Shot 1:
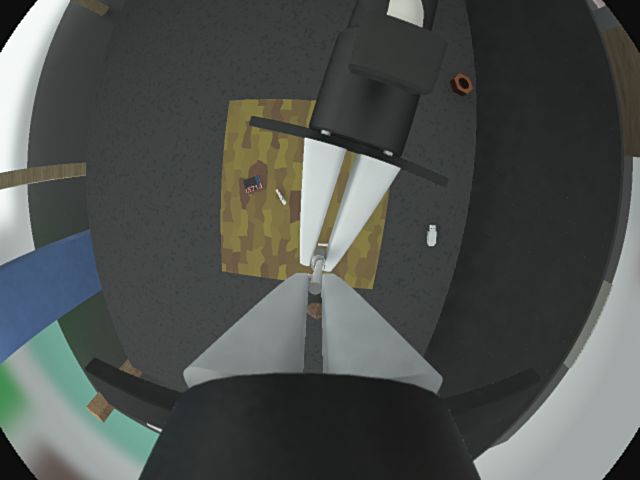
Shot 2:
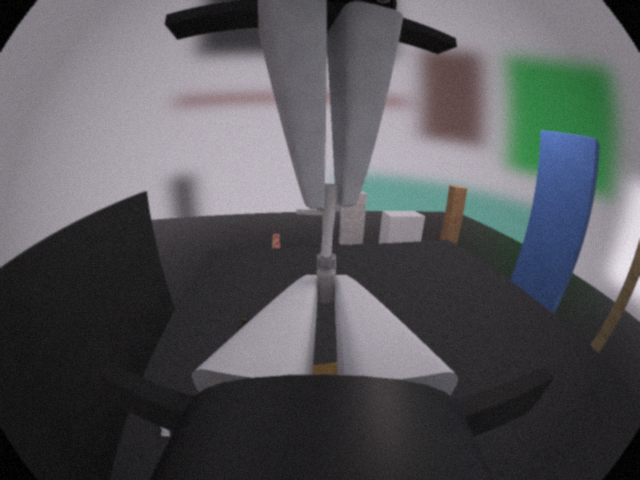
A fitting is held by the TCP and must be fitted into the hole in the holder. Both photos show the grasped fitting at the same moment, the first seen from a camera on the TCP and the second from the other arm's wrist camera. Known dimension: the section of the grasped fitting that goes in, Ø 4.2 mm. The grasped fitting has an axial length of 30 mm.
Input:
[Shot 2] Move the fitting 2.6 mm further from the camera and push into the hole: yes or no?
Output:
No. Swing the fitting's rear end 3.1 deg to the left and 2.6 deg nearer to the camera, pivoting on its leading end. Then make that move, and guide it straight in.
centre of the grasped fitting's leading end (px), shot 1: x=319, y=263
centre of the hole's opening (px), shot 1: x=318, y=266
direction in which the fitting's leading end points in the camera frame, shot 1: [0.08, -0.30, 0.95]
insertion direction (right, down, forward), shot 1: [0.01, -0.28, 0.96]
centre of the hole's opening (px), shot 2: x=326, y=255
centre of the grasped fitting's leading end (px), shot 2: x=326, y=255
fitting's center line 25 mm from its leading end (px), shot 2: x=329, y=196
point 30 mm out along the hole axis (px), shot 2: x=326, y=186
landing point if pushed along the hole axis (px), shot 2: x=326, y=258
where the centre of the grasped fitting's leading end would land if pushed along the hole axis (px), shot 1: x=319, y=262

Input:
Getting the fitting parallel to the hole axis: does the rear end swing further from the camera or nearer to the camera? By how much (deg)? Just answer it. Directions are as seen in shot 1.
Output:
nearer, 1.8 deg

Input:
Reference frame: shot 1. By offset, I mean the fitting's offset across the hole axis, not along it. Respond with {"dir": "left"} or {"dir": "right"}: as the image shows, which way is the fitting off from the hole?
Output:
{"dir": "right"}

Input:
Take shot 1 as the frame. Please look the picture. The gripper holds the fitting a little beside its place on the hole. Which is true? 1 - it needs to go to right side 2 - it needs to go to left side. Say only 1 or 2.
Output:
2
